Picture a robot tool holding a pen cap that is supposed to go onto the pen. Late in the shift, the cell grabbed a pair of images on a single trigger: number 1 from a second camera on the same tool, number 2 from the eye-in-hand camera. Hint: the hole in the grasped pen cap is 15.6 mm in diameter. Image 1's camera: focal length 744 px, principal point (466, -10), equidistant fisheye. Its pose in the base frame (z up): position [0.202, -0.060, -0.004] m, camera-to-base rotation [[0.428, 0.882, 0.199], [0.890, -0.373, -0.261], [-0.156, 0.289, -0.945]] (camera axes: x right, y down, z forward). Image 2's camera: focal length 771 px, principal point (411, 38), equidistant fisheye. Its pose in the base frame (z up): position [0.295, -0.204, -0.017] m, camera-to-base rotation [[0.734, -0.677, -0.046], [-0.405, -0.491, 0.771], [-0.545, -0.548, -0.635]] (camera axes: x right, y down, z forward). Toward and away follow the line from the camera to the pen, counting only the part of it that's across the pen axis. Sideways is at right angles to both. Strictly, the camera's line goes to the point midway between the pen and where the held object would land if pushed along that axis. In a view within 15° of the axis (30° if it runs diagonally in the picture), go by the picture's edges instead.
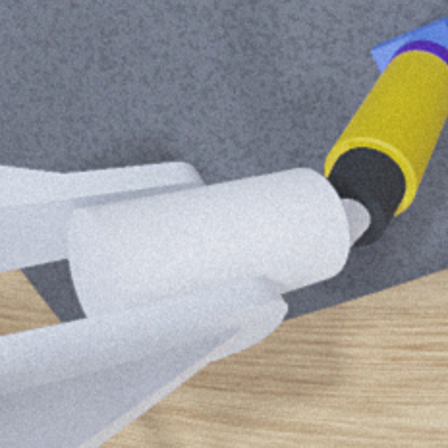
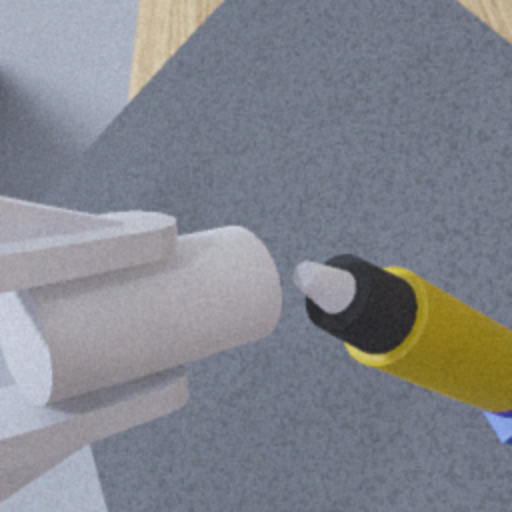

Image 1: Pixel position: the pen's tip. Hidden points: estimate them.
(335, 243)
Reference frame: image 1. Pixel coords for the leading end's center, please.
(311, 223)
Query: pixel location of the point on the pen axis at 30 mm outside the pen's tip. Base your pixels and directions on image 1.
(270, 365)
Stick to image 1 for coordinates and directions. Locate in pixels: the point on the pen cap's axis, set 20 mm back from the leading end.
(204, 251)
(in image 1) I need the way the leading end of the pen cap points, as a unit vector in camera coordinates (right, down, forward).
[0.62, 0.00, 0.78]
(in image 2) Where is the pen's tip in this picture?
(303, 274)
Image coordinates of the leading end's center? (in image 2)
(243, 282)
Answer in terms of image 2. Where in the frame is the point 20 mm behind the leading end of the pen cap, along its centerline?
(134, 310)
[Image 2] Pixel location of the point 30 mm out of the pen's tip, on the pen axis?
(158, 191)
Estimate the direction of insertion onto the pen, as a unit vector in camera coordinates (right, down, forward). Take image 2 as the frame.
[0.54, 0.55, 0.63]
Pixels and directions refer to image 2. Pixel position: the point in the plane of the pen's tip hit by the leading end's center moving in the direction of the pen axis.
(267, 294)
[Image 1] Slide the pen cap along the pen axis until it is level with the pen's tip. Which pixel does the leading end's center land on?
(322, 205)
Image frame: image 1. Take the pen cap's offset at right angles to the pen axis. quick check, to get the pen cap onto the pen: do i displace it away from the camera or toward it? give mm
away from the camera, 6.0 mm
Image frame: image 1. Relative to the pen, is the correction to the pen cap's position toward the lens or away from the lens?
Away from the lens
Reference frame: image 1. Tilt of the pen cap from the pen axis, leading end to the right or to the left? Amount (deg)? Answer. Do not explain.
33 degrees right
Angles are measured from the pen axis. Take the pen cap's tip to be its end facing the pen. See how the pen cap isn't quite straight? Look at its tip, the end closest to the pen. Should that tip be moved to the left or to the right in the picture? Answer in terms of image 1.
Left
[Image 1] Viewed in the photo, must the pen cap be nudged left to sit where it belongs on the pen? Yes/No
No
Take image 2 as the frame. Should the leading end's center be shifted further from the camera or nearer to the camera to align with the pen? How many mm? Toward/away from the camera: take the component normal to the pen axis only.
5.4 mm nearer
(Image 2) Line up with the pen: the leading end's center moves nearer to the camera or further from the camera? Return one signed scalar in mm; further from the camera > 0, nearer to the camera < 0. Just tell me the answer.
-5.4
